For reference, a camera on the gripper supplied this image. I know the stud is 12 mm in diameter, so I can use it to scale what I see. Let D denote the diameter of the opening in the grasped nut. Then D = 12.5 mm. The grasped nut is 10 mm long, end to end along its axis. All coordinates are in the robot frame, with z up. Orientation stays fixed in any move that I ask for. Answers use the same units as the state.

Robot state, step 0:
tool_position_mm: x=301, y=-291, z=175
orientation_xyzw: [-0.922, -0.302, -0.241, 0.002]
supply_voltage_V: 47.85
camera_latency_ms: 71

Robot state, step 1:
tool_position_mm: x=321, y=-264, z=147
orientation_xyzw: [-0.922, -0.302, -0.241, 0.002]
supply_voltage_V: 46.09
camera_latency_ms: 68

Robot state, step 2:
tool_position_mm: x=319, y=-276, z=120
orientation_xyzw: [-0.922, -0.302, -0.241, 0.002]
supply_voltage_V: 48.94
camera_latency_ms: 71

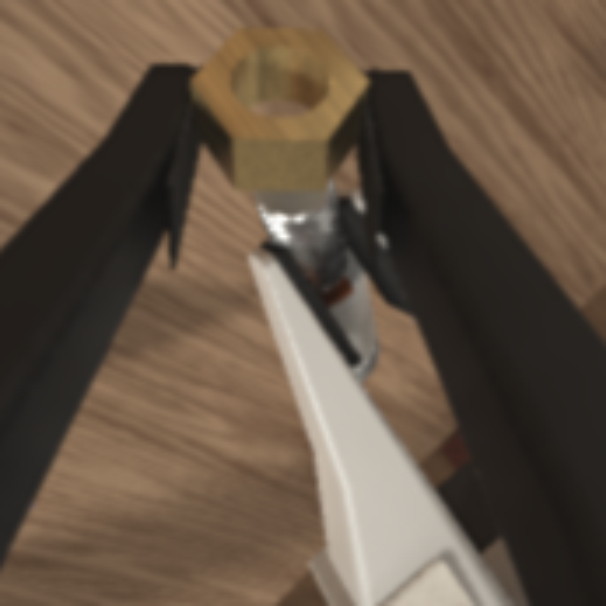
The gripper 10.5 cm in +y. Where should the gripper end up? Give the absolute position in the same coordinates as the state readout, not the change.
x=319, y=-171, z=120
